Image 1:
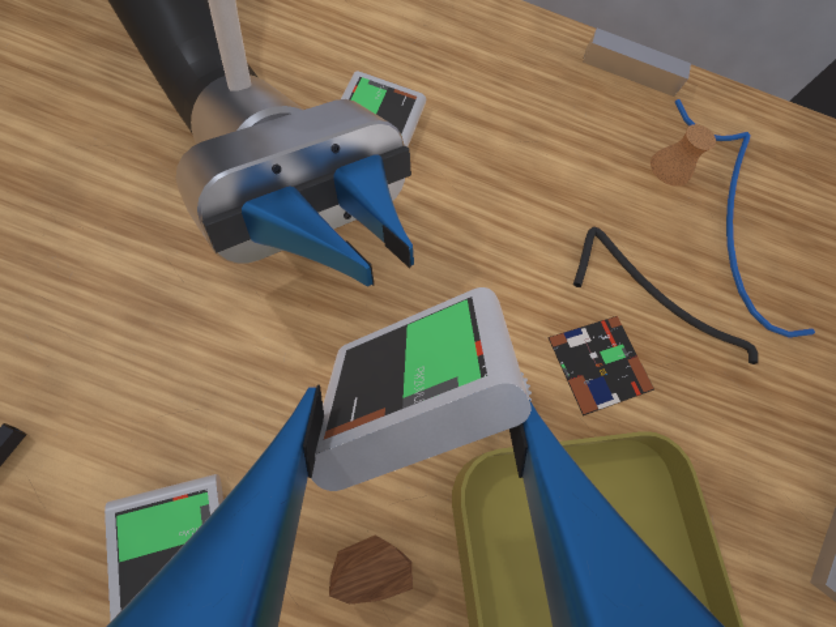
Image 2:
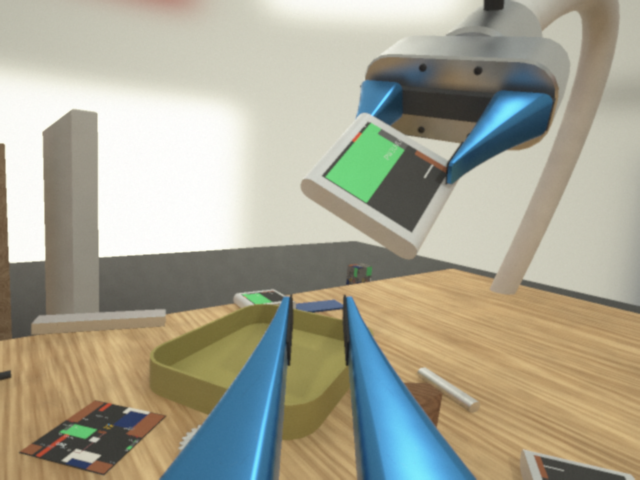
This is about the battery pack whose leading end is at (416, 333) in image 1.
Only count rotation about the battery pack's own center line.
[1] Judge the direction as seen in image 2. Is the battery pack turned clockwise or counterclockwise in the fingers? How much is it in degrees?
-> clockwise, 26°

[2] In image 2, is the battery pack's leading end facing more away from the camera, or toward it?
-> toward

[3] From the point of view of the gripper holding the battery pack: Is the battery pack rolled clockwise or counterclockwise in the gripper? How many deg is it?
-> counterclockwise, 26°
